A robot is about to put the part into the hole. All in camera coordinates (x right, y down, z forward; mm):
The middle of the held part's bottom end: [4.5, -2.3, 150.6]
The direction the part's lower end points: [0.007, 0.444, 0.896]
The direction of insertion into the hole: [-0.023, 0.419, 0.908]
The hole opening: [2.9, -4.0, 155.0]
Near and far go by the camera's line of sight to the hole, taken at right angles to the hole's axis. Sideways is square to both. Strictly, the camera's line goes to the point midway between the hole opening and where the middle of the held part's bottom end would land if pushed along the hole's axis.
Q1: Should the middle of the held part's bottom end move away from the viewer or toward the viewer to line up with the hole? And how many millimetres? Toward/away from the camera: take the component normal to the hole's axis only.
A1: away, 3.2 mm

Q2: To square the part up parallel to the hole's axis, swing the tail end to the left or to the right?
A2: right

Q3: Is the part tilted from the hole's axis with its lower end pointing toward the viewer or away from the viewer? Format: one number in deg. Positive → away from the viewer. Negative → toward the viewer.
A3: -1

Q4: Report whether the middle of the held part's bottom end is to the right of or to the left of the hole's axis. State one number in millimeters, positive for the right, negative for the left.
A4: 1.8
